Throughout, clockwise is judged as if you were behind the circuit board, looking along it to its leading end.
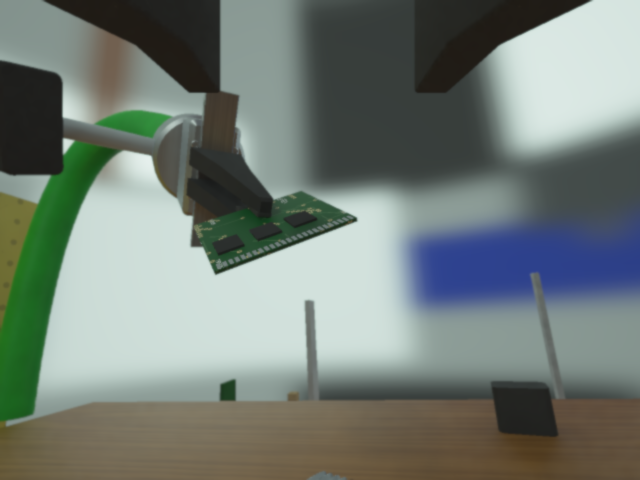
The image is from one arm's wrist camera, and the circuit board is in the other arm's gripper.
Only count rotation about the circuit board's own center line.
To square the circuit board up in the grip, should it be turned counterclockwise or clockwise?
counterclockwise
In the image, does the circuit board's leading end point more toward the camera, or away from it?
toward
